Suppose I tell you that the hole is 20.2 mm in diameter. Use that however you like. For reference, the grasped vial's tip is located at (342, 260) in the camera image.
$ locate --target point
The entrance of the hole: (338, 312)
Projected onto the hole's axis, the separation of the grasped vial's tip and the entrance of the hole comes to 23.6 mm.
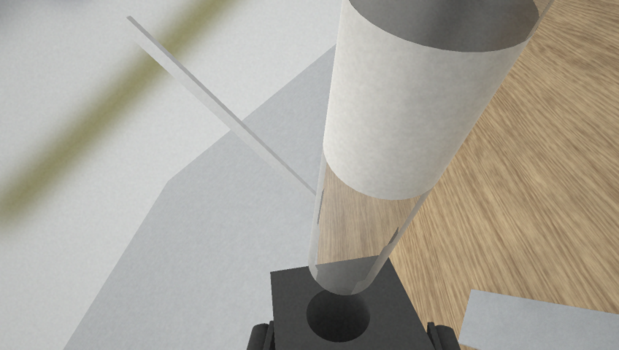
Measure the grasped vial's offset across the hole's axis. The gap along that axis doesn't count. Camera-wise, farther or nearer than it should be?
Nearer
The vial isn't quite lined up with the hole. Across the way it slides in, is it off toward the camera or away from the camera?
toward
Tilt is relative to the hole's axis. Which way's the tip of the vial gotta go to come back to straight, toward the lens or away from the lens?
Toward
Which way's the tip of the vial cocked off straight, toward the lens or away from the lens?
Away
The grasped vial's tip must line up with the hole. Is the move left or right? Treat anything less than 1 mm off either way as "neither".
left
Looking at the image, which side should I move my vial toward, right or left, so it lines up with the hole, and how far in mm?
Left, 1.5 mm
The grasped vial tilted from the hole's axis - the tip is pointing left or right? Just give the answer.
left
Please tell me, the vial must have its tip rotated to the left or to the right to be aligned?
To the right.
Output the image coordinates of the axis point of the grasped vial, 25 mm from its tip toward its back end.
(357, 218)
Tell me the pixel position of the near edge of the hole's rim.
(338, 342)
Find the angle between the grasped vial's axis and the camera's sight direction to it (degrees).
23
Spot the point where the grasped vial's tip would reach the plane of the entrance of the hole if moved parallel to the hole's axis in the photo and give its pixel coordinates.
(343, 315)
